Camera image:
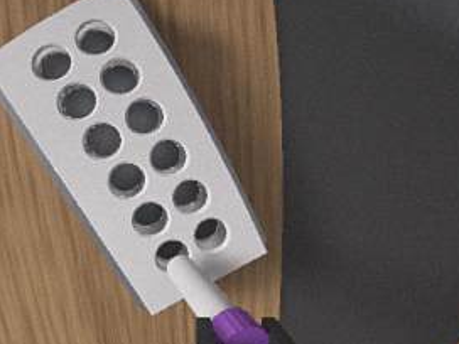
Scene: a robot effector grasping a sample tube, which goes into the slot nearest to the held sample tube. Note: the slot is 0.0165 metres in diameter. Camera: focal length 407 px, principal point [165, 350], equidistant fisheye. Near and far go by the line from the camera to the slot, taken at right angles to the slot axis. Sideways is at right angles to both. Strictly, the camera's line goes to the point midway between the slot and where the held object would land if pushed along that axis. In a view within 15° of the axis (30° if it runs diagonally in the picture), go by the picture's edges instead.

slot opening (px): [173, 256]
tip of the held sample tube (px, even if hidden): [180, 267]
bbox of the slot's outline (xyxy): [156, 240, 189, 272]
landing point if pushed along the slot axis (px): [176, 261]
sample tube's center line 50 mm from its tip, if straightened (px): [203, 314]
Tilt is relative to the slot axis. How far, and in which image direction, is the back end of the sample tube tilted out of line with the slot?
6° to the right
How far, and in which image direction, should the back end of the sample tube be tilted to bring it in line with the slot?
6° to the left
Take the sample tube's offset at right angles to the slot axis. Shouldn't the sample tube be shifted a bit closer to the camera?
Yes
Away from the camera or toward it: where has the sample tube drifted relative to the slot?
Away from it
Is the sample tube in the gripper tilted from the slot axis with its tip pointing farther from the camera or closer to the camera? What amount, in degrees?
closer, 3 deg
